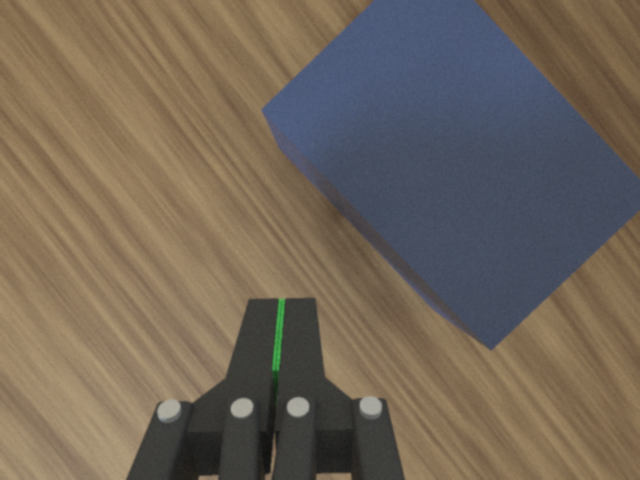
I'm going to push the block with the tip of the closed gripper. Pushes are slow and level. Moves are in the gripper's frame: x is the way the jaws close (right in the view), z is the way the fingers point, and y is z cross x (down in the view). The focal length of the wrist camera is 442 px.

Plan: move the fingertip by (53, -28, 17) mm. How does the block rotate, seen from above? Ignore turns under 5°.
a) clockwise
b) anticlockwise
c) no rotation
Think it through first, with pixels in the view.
The push goes from (283, 319) to (462, 206).
In the view, it goes mostly right.
The center of mass is at (431, 167). Projected to the push's height, it's at (452, 156).
The push's line passes below the center of mass.
Pushing right, below the center of mass, turns it counterclockwise.
Answer: b

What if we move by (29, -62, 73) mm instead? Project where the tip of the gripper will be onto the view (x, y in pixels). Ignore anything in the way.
(367, 49)

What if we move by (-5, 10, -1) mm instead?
(269, 345)

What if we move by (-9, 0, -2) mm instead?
(250, 323)
